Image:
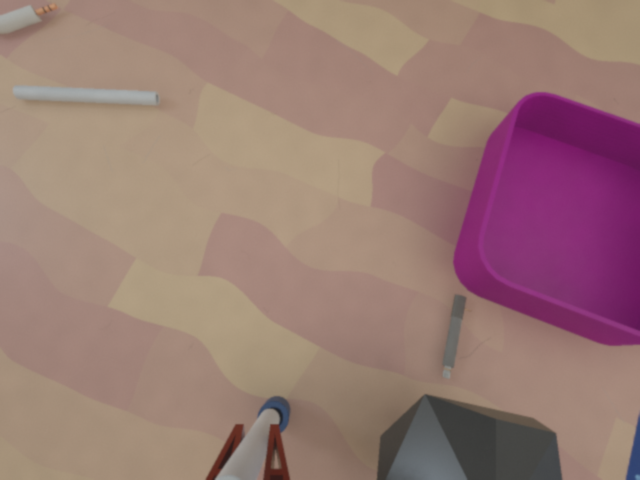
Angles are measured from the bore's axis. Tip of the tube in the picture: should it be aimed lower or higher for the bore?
lower
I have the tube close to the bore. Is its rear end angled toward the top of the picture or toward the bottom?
Bottom
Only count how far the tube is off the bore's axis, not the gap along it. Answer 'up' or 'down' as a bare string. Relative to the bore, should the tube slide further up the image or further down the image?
down
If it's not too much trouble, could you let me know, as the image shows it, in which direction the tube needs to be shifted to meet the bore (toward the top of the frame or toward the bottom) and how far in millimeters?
Toward the bottom of the frame, 1.4 mm
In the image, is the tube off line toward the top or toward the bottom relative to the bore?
Toward the top
